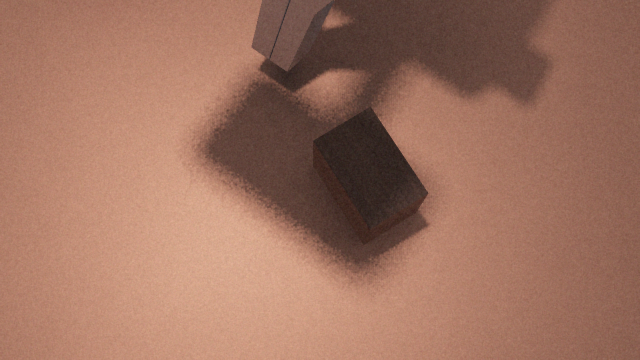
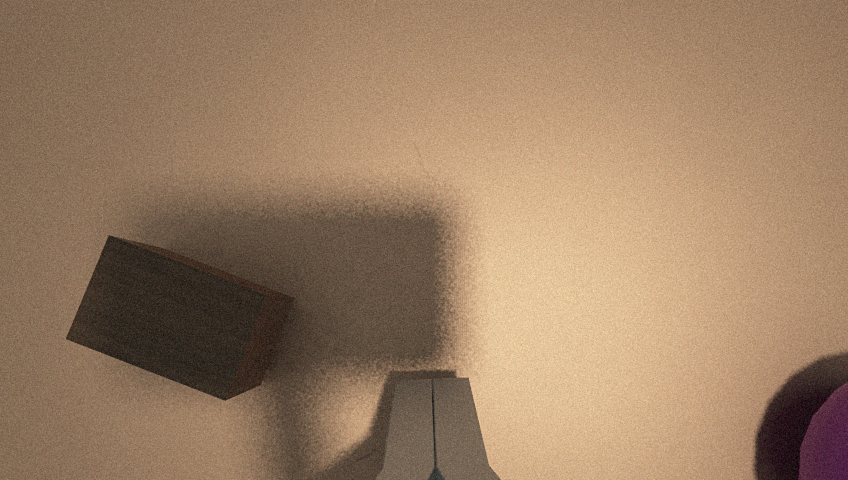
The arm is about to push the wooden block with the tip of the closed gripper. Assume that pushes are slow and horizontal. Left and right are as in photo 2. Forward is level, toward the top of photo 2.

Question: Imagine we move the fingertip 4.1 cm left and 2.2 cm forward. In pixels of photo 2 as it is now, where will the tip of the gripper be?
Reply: (258, 314)

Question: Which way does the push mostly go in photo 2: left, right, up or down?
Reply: left

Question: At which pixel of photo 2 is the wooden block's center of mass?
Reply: (191, 316)

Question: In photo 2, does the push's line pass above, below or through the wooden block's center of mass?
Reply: Above it

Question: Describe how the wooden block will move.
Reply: It slides, and turns counterclockwise by about 15° (seen from above).

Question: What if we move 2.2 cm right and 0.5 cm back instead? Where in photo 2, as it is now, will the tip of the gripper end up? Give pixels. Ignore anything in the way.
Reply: (526, 429)

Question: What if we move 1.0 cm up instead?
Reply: (433, 412)
